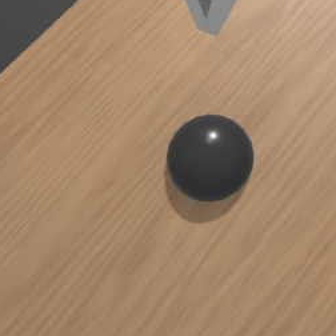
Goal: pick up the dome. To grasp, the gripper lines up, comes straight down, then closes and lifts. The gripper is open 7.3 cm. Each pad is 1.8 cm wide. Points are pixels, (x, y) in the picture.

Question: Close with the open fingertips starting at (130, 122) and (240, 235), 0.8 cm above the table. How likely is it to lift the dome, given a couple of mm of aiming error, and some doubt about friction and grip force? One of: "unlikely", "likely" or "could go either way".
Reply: could go either way
